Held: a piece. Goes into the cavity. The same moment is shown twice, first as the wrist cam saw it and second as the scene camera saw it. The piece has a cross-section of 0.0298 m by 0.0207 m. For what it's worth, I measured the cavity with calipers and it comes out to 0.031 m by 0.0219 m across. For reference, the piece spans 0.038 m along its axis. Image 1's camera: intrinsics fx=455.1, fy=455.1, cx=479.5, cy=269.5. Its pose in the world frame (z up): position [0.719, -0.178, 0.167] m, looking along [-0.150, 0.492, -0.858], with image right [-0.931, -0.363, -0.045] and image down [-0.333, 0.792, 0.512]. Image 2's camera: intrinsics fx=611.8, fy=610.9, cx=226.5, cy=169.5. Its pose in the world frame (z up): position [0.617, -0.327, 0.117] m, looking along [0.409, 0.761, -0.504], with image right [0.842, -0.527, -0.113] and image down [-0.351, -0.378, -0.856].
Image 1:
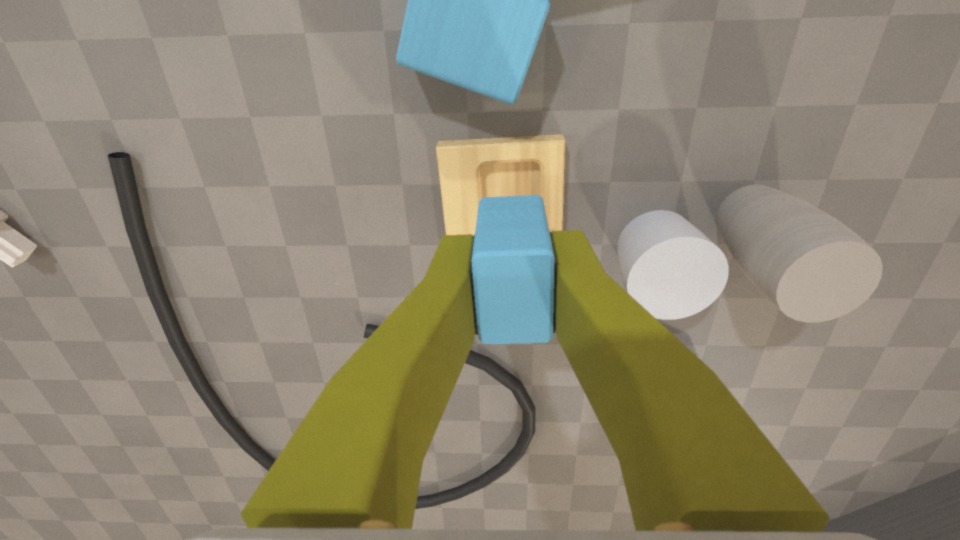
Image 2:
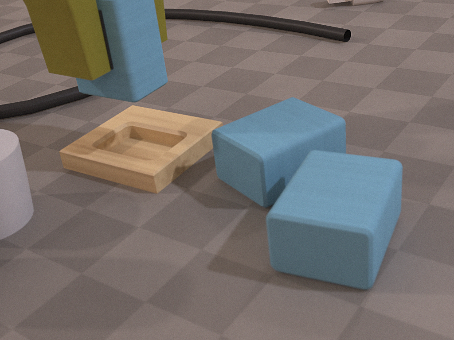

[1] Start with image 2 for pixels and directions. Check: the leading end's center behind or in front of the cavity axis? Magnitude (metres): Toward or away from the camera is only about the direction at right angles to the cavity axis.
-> 0.002 m behind

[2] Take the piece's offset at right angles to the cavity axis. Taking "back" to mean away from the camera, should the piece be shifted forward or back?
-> forward

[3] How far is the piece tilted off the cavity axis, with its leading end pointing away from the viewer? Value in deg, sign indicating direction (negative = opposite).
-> 0

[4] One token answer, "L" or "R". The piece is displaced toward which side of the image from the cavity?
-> L
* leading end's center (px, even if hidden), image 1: (512,236)
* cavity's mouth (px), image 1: (511,204)
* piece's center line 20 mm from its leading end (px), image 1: (513,267)
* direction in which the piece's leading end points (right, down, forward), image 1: [0.05, -0.51, 0.86]
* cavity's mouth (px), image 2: (139,139)
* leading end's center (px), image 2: (123,88)
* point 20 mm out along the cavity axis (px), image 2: (129,93)
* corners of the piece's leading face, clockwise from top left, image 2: (80,93), (113,75), (167,83), (135,103)
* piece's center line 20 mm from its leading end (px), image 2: (113,37)
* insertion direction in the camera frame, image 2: [0.11, 0.86, 0.50]
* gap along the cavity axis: 0.022 m
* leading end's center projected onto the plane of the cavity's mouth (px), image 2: (134,138)
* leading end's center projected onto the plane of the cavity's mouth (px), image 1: (511,210)

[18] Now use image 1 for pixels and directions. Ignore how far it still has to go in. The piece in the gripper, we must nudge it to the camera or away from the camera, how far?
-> To the camera, 3 mm.
